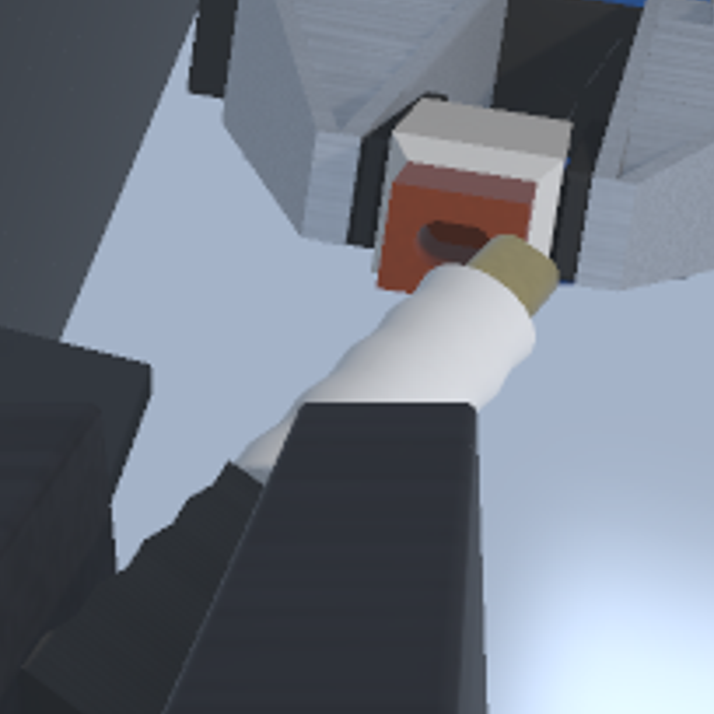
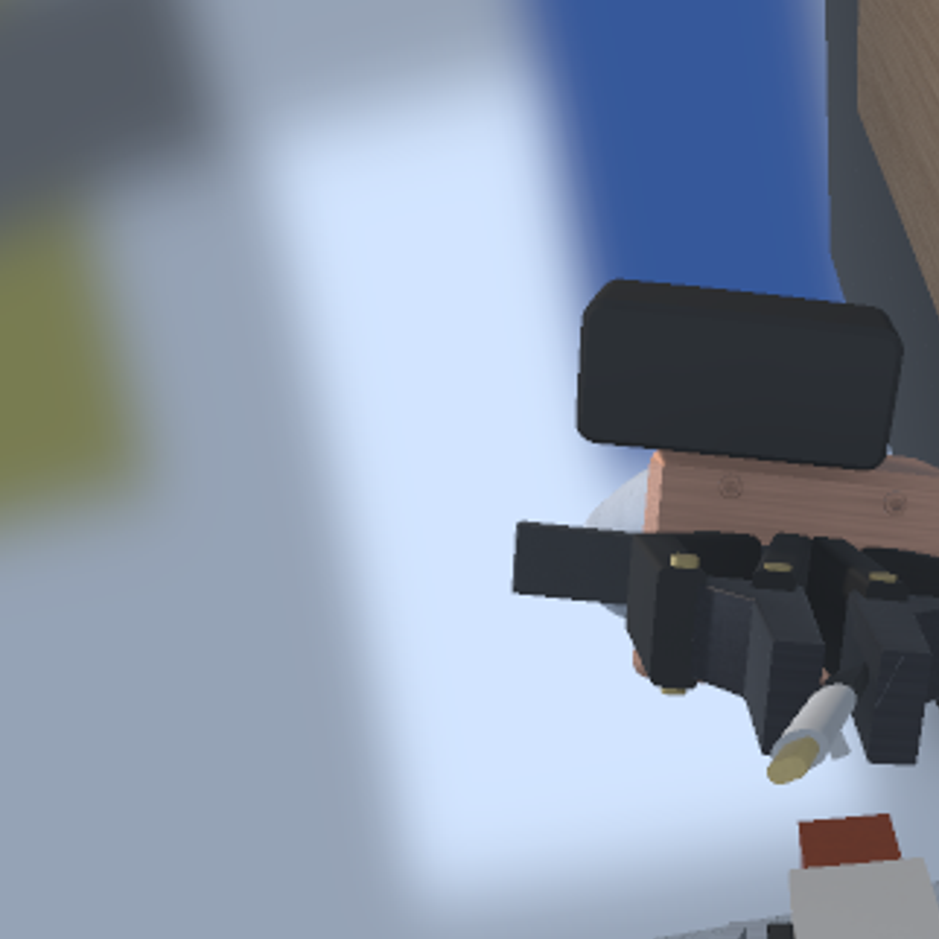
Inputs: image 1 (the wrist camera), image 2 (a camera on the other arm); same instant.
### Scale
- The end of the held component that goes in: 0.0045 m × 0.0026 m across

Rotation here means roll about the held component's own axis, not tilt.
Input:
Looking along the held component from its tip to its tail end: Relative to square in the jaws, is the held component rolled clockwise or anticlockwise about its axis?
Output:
anticlockwise

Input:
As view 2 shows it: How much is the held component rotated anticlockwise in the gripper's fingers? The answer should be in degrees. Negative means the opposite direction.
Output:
+31
